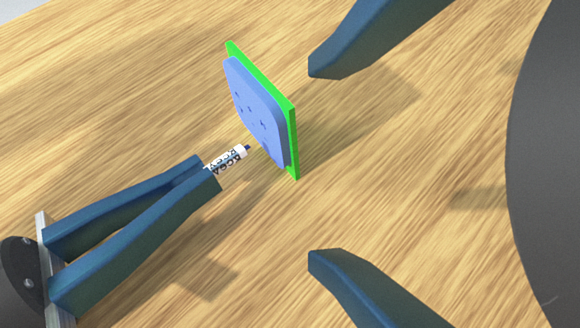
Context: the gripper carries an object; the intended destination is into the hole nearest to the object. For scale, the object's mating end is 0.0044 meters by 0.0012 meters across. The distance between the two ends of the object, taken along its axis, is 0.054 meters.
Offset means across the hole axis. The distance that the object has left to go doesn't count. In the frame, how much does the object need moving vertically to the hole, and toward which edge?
2.4 mm, toward the bottom edge

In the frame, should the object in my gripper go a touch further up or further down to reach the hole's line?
down

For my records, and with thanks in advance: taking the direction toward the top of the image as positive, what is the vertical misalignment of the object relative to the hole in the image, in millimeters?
+2.4 mm

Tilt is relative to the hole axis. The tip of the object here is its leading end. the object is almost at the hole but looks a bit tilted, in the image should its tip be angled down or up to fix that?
its tip should be angled down.

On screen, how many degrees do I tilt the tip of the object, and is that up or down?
3°, down

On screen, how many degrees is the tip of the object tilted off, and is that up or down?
3°, up
